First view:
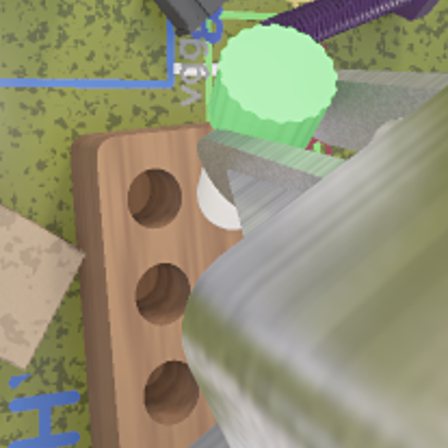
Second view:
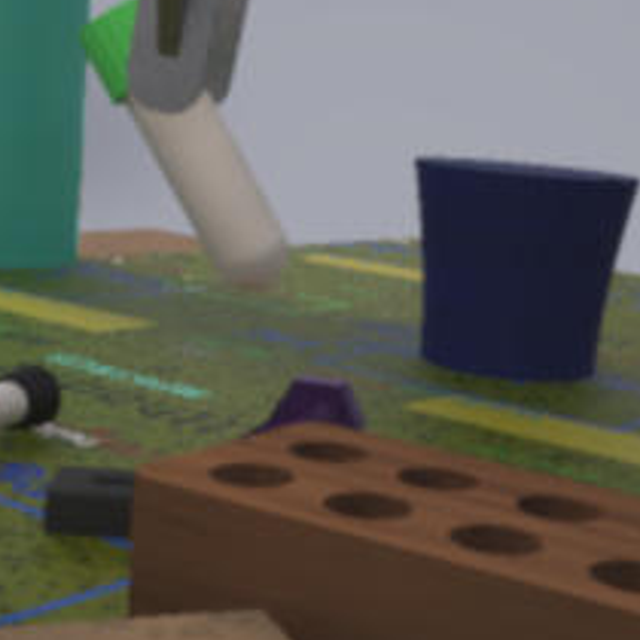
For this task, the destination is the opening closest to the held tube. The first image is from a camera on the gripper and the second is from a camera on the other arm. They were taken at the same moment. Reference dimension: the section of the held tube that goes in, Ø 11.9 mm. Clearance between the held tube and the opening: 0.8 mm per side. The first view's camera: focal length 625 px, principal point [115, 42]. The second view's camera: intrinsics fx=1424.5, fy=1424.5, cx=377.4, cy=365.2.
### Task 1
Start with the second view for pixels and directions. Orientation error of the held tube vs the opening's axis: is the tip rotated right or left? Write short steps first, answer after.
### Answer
Tip at [268, 284]
30 mm back along its center line: [172, 108]
If it were straight, that would be at [283, 84]
The difference has a component of 109.8 px left
At about 6.76 px/mm, that's 109.8 / 6.76 = 16.2 mm
Its back end leans asin(16.2 / 30) = 33° that way, so its tip points right
So: right
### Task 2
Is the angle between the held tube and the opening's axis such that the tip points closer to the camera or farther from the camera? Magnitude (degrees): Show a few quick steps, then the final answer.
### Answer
If it were straight, the held tube would be seen about 82° from end-on
It's seen about 89° from end-on
Its back end leans 89 - 82 = 7° farther from the camera, so its tip points closer to the camera
So: 7° closer
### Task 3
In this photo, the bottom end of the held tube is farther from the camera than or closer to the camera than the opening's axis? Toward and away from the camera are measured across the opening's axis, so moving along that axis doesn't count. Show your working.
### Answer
The second view: tip at [268, 284], opening at [252, 475]
The first view: tip at [225, 206], opening at [154, 198]
Let g be the gap along the axis, d the offset away from the second view's camera, and s the offset to the right in the second view
s ≈ 0.4 mm
In the second view it looks 28.9 mm out along the axis: 0.96 g + 0.27 d = 28.9
In the first view it looks -2.5 mm across the axis (down is positive): -0.86 d + 0.52 s = -2.5
Solving: g = 29.2 mm, d = 3.1 mm
So: farther
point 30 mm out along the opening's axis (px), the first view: [215, 217]
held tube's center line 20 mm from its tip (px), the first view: [243, 159]
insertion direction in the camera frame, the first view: [-0.31, 0.12, 0.94]
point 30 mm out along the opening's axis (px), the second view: [266, 282]
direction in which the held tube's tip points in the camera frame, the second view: [0.47, 0.88, 0.10]
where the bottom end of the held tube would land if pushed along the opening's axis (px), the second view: [255, 469]
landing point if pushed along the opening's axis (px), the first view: [165, 190]
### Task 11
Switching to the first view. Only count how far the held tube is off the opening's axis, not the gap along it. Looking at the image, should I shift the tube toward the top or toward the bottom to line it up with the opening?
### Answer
Shift it toward the bottom of the image.
